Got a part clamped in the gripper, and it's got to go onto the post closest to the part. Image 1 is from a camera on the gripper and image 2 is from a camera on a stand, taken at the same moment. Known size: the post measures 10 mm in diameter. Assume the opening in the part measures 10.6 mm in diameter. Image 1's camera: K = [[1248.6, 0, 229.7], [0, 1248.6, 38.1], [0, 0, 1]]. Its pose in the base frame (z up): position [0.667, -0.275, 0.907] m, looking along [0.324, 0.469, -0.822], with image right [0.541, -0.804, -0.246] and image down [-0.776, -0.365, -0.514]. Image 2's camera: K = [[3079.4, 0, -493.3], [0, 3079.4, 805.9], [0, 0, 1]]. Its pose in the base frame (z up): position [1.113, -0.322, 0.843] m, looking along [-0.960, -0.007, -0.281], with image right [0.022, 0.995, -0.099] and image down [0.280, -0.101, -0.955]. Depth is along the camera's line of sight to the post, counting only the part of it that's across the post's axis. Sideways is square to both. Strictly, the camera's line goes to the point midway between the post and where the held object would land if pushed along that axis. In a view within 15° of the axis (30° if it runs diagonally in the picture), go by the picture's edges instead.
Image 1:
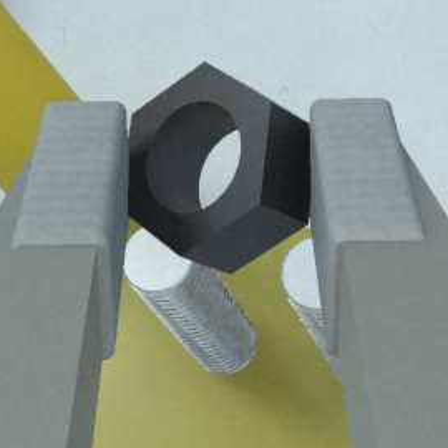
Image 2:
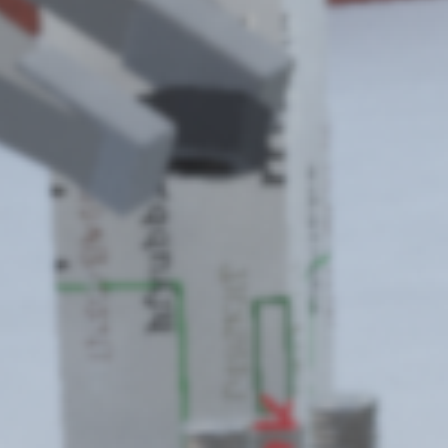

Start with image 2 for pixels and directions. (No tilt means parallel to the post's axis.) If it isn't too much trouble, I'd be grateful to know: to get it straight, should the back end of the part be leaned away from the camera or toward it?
Toward

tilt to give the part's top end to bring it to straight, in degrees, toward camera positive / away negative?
+19°

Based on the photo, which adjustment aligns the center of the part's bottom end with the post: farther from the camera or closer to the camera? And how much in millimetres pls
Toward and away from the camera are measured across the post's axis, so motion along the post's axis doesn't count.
closer, 3.2 mm

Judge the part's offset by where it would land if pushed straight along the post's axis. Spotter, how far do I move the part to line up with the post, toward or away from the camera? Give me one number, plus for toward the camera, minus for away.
+3.2 mm
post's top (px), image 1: (319, 271)
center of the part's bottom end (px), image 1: (243, 179)
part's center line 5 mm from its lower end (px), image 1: (214, 166)
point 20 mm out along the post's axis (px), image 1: (284, 204)
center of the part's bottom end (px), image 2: (195, 165)
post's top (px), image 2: (218, 421)
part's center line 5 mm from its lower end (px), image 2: (200, 128)
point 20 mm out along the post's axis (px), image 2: (213, 273)
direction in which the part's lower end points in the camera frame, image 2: [-0.12, 0.99, -0.01]
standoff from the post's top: 34.0 mm
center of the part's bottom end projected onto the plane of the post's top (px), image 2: (204, 418)
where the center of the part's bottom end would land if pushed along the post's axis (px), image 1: (311, 300)
